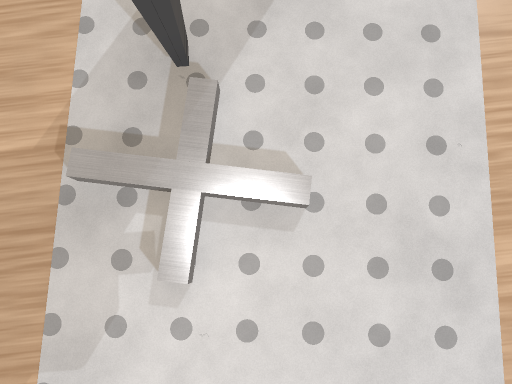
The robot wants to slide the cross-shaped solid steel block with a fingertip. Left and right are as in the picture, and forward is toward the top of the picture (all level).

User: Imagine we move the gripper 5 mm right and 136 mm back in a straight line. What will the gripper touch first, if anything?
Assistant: The cross-shaped solid steel block
